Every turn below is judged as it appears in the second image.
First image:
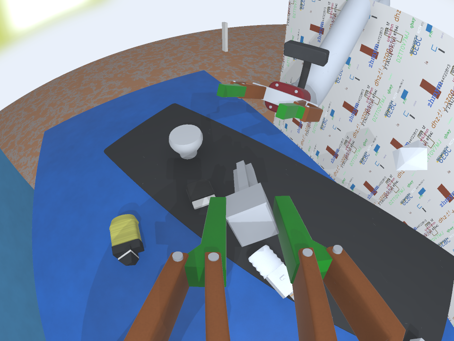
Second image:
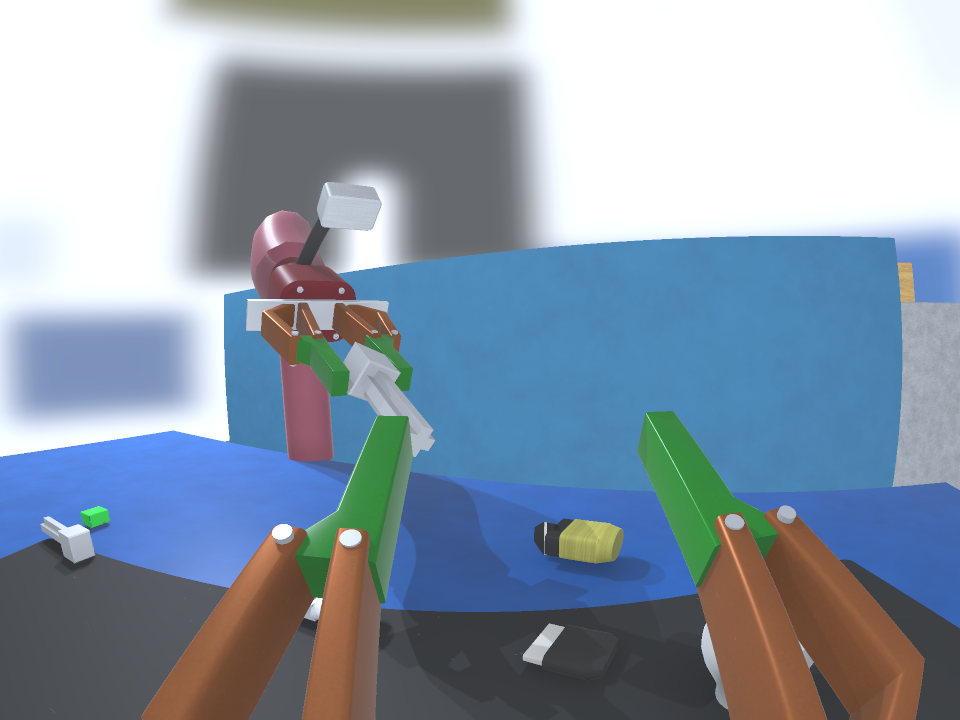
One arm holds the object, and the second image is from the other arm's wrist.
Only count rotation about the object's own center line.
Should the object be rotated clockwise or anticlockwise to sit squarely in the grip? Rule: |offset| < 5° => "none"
Anticlockwise
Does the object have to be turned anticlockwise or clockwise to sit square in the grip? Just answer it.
Anticlockwise
